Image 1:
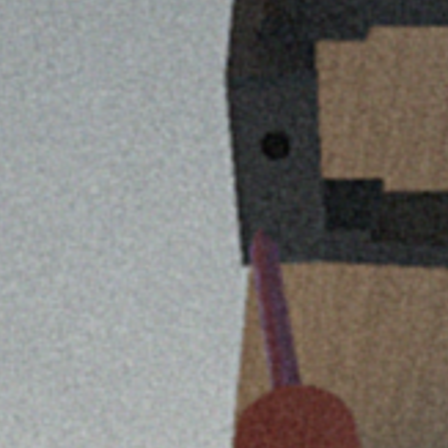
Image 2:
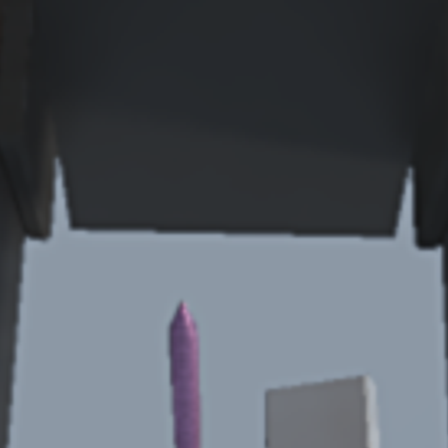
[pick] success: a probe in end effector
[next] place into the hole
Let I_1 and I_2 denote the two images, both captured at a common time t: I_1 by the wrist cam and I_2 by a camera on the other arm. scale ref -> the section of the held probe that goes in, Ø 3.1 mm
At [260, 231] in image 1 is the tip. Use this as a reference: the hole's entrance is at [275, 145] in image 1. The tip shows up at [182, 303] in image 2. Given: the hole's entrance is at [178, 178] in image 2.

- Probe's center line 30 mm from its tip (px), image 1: [283, 370]
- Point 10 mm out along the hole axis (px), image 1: [274, 178]
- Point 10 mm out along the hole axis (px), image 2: [181, 240]
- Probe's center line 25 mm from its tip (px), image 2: [187, 430]
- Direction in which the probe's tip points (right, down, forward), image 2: [-0.04, -0.65, -0.76]
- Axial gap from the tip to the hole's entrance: 24.7 mm
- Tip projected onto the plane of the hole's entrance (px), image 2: [176, 163]
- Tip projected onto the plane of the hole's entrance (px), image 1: [263, 144]
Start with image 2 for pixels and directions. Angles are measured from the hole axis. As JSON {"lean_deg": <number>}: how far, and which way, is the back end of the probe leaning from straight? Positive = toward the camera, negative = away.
{"lean_deg": 6}
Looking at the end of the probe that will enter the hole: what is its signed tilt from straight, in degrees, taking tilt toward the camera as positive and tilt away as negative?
-6°
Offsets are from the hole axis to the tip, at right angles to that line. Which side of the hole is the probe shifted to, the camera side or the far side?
The far side, 1.6 mm.
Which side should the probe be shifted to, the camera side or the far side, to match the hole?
The camera side, 1.6 mm.
